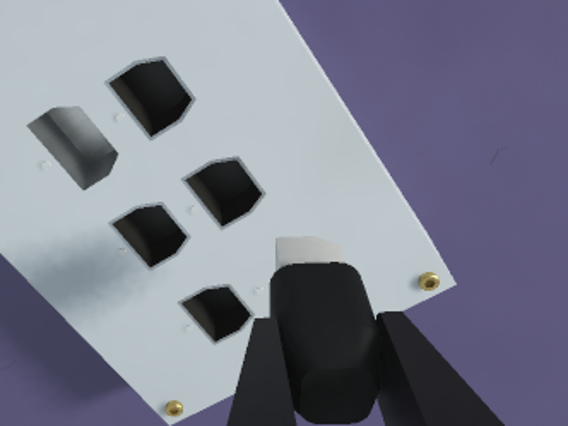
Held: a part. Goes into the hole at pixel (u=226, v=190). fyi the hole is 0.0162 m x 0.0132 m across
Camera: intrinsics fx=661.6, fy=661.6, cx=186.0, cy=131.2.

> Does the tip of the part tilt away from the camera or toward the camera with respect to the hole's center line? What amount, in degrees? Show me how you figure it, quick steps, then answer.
If it were straight, the part would be seen about 38° from end-on
It's seen about 38° from end-on
Its back end leans 38 - 38 = 0°
Answer: 0 degrees

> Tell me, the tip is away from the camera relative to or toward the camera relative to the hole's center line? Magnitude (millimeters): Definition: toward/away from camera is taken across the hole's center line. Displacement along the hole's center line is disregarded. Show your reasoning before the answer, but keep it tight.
Tip at (307, 268), hole at (226, 190)
Gap along the axis ≈ 27.3 mm
Pushed straight in, it lands at (289, 199)
Its miss has a component of 19.1 px away from the camera
Scale that way ≈ 3.55 px/mm
Offset = 19.1 / 3.55 = 5.4 mm
Answer: 5.4 mm away

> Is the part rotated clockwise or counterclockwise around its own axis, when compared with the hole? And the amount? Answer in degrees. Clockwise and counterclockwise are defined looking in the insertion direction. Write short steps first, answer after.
Across its tip, its midline runs from (275, 269) to (339, 267)
Matched to the hole, that would run from (280, 282) to (335, 253)
So it's rolled about 31° clockwise
Answer: 31 degrees clockwise

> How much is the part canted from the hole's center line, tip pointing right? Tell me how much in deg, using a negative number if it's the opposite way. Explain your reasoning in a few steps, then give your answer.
Tip at (307, 268)
30 mm back along its center line: (332, 379)
If it were straight, that would be at (336, 380)
The difference has a component of 3.6 px left
At about 6.14 px/mm, that's 3.6 / 6.14 = 0.6 mm
Its back end leans asin(0.6 / 30) = 1° that way, so its tip points right
Answer: 1

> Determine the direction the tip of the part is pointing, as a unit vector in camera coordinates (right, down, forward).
[0.03, -0.42, 0.91]
